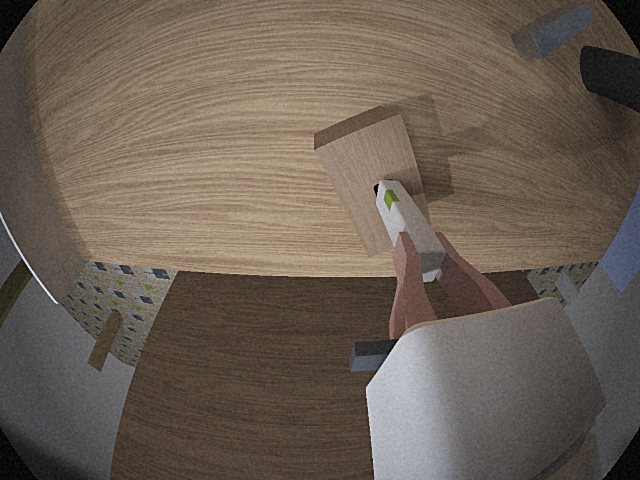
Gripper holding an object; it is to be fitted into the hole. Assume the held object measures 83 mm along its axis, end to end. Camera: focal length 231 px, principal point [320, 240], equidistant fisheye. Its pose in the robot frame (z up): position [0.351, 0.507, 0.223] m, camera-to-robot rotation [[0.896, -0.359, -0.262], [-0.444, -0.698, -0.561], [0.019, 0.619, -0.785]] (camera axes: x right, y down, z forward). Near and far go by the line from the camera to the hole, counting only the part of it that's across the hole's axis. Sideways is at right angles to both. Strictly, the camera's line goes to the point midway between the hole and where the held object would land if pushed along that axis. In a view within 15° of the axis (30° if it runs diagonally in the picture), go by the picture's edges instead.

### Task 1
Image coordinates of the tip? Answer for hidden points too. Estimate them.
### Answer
[387, 192]
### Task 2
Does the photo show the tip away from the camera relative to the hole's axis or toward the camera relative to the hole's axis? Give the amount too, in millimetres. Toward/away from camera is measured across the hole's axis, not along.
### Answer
toward, 4.4 mm
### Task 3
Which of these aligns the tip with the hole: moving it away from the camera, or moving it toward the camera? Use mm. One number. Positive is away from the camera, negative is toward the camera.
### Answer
4.4
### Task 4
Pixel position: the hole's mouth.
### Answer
[386, 193]
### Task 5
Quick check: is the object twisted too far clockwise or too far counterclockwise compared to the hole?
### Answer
clockwise
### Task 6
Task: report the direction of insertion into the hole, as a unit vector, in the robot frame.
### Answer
[0.00, 0.00, -1.00]
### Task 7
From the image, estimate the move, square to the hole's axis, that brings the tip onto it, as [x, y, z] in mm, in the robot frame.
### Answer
[-0.1, -4.5, 0.0]
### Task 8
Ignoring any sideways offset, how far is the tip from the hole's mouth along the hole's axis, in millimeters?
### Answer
6.4 mm
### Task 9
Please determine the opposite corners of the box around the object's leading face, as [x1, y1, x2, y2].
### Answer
[376, 180, 398, 204]
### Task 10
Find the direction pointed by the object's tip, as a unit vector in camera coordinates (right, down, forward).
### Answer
[-0.02, -0.62, 0.78]
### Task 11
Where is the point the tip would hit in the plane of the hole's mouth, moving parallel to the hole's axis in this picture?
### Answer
[385, 189]
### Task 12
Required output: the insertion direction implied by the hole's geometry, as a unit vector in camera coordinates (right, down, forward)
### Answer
[-0.02, -0.62, 0.78]
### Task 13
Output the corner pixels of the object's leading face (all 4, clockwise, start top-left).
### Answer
[380, 180], [398, 181], [394, 204], [376, 204]
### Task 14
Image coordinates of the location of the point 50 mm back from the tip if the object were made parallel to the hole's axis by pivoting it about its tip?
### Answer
[408, 230]
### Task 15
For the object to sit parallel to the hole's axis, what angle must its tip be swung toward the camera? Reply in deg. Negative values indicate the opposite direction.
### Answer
0
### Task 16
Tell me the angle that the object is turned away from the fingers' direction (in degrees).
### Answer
0°
